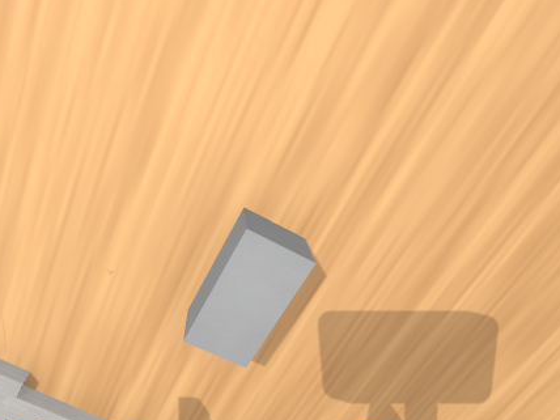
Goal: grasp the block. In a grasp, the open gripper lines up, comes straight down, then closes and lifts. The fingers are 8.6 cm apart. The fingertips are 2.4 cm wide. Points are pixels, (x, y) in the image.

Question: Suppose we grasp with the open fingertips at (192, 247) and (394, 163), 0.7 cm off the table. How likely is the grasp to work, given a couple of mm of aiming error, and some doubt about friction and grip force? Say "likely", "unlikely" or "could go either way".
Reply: unlikely
